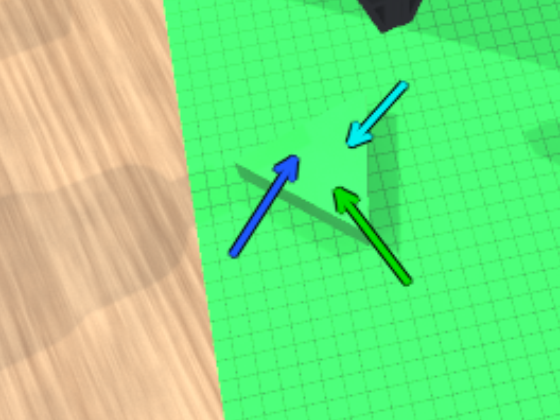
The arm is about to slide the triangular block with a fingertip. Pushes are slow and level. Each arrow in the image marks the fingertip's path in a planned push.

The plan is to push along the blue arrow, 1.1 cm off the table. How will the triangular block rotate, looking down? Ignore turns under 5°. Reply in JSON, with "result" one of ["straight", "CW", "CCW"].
{"result": "CW"}
